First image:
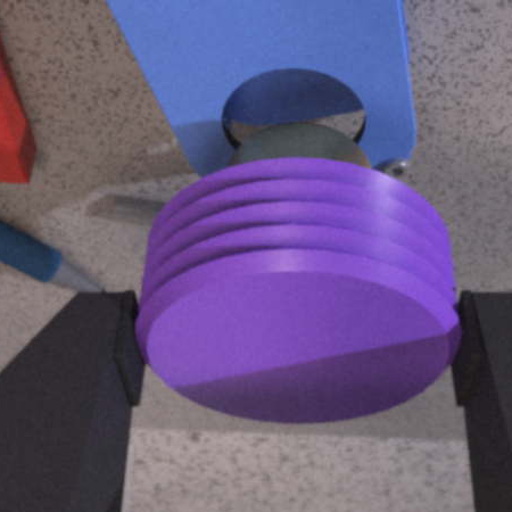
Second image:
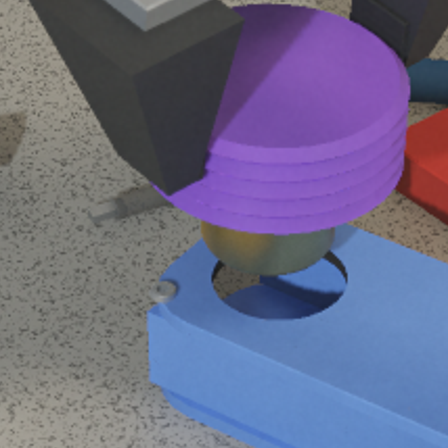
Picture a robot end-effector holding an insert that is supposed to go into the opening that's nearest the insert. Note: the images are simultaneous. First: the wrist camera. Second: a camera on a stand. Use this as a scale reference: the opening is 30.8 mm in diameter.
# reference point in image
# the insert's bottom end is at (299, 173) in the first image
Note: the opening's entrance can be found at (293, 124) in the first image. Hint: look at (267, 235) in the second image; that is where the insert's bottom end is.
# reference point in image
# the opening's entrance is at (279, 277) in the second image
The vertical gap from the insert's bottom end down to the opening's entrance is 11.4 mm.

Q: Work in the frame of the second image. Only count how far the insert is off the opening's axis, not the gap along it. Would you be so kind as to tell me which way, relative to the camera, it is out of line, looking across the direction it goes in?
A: Away from the camera
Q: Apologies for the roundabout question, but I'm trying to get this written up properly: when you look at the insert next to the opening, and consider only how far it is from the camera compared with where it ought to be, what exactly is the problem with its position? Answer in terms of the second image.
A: It's too far from the camera
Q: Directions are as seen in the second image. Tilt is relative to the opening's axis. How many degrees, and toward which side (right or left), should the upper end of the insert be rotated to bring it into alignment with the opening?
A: 2° to the left
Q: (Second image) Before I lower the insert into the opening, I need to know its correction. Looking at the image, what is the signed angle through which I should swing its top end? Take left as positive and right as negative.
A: 2°
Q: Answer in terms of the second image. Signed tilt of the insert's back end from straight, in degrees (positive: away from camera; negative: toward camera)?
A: -2°
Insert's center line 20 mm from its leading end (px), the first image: (298, 249)
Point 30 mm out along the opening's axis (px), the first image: (292, 239)
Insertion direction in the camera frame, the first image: [0.00, -0.87, 0.49]
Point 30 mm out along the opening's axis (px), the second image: (279, 170)
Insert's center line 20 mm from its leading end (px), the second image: (271, 164)
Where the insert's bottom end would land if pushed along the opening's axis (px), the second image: (267, 275)
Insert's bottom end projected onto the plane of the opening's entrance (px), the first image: (299, 132)
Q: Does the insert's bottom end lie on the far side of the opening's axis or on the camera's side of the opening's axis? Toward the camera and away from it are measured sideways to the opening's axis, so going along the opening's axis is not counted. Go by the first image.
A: Far side
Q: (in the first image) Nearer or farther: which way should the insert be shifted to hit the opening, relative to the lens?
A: Nearer
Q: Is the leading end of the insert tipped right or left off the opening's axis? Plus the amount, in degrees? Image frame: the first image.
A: 0°
